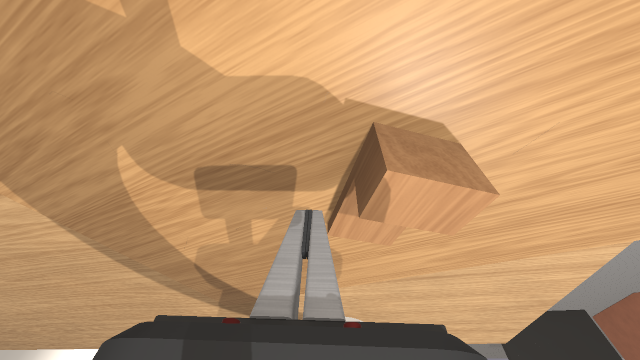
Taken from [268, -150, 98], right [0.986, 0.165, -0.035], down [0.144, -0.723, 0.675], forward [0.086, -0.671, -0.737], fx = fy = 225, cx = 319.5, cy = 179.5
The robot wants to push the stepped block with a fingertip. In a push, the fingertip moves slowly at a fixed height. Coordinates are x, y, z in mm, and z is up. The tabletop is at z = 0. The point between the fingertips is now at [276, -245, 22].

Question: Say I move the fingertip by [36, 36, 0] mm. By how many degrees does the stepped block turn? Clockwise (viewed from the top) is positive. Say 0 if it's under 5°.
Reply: 37
